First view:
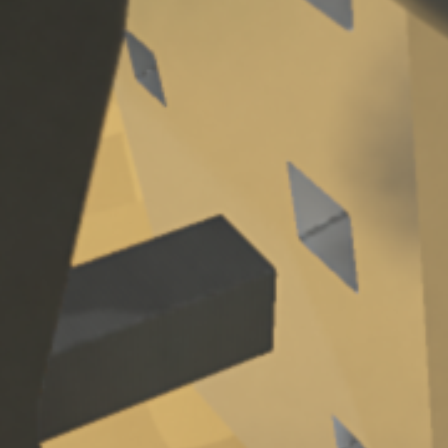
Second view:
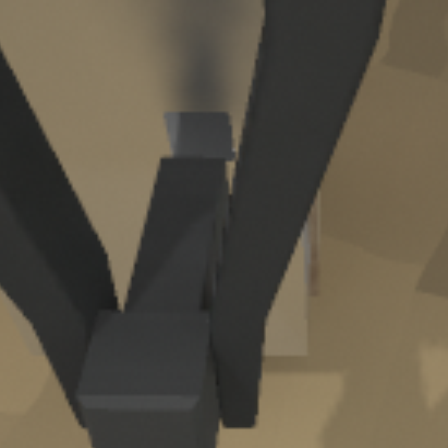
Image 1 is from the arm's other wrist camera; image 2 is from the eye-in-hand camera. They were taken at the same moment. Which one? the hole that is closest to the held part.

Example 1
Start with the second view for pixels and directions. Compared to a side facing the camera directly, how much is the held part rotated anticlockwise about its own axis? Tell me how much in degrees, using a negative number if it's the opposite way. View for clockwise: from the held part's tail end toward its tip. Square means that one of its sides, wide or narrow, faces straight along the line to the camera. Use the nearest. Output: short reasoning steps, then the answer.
Across its tip, its midline runs from (164, 185) to (228, 185)
Square to the camera, that would run from (164, 177) to (228, 192)
So it's rolled about 16° anticlockwise
Final answer: 16
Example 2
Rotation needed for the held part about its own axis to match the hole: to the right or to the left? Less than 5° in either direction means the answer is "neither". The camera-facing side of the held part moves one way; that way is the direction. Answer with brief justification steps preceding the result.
Across its tip, its midline runs from (164, 185) to (228, 185)
Matched to the hole, that would run from (164, 185) to (228, 185)
So it's rolled about 0°
Final answer: neither
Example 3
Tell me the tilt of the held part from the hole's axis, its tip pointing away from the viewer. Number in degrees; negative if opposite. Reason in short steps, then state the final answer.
Tip at (196, 185)
30 mm back along its center line: (167, 334)
If it were straight, that would be at (177, 365)
The difference has a component of 25.7 px toward the viewer
At about 4.52 px/mm, that's 25.7 / 4.52 = 5.7 mm
Its tail end leans asin(5.7 / 30) = 11° that way, so its tip points away from the viewer
Final answer: 11
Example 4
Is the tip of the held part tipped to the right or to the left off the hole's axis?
Right
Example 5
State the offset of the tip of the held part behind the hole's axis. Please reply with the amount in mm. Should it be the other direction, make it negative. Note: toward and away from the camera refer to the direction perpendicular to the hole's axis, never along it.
1.4
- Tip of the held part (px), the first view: (246, 283)
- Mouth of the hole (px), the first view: (322, 227)
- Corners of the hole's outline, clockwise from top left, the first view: (285, 158), (350, 214), (359, 296), (298, 239)
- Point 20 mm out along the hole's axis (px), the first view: (122, 342)
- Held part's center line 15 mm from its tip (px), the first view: (88, 342)
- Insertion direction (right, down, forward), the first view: [0.85, -0.50, 0.17]
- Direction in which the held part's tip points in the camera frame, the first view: [0.87, -0.37, 0.31]
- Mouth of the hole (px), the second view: (200, 137)
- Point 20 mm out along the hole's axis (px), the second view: (189, 245)
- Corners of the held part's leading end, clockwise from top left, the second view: (159, 156), (225, 157), (231, 212), (168, 211)
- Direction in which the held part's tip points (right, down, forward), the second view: [0.01, -0.74, 0.67]
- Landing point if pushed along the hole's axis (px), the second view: (200, 144)
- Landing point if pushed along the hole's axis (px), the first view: (323, 239)
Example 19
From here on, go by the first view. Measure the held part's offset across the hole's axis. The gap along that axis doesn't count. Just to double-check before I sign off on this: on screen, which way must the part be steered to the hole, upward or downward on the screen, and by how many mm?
Upward, 0.9 mm
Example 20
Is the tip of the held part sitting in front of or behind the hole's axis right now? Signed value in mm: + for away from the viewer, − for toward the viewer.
1.1
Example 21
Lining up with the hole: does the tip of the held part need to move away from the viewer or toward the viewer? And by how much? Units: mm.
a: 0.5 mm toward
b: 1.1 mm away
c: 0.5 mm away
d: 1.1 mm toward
d
